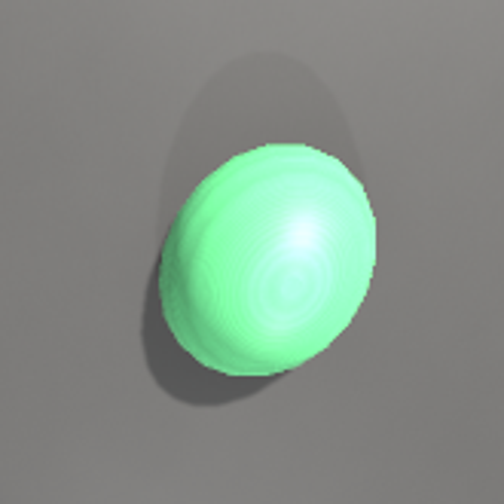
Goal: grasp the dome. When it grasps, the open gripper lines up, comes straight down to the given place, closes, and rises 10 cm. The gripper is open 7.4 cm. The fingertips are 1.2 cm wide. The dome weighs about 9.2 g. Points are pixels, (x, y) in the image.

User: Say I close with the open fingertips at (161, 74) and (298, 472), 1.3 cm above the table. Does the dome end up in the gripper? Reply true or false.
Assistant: false
